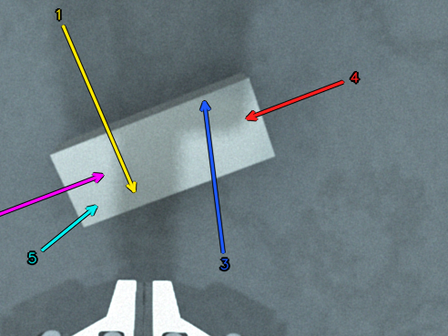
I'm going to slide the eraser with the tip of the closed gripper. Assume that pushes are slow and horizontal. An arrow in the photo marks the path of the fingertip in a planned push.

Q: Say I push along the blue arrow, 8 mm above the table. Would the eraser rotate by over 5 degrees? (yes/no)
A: yes

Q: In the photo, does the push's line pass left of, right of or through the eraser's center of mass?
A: Right of it

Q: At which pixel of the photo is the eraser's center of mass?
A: [162, 149]

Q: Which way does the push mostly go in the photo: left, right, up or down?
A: up

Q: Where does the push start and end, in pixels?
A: From [223, 252] to [204, 102]
